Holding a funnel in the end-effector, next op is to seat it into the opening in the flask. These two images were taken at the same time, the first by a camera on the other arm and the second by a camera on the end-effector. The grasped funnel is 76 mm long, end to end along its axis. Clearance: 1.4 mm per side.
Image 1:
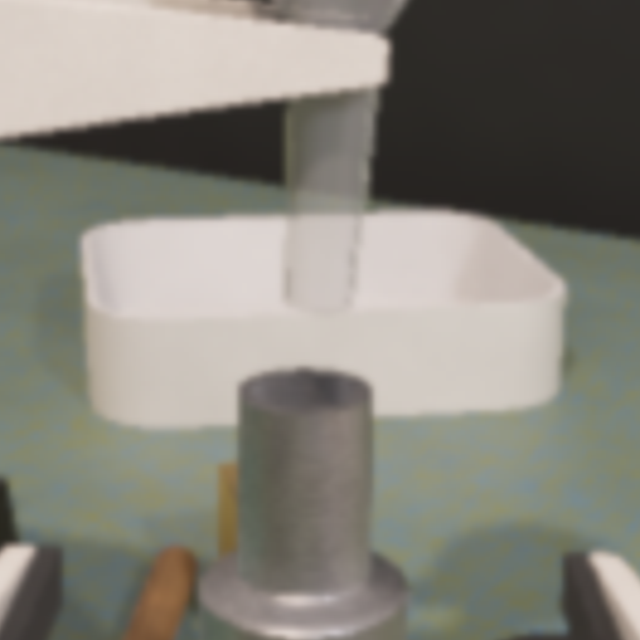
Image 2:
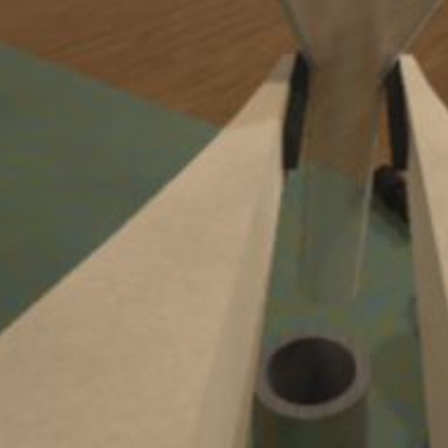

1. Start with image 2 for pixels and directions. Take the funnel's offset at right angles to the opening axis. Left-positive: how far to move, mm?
3 mm
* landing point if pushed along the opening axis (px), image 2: (327, 361)
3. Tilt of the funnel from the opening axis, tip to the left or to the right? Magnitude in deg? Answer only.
6 degrees left
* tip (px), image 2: (326, 287)
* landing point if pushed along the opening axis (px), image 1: (318, 395)
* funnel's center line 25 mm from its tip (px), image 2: (339, 158)
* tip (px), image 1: (319, 300)
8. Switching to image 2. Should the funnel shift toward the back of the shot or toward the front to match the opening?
Toward the front
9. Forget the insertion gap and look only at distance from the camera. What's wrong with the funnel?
Too far from the camera.
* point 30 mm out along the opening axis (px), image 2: (309, 220)
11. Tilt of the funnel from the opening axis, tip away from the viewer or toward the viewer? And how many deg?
2 degrees toward
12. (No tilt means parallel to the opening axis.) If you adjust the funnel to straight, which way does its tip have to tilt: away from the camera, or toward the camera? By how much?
Away from the camera, 2 degrees
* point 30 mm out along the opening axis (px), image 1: (306, 202)
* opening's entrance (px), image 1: (305, 389)
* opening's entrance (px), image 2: (310, 369)
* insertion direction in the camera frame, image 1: [-0.01, 0.97, 0.24]
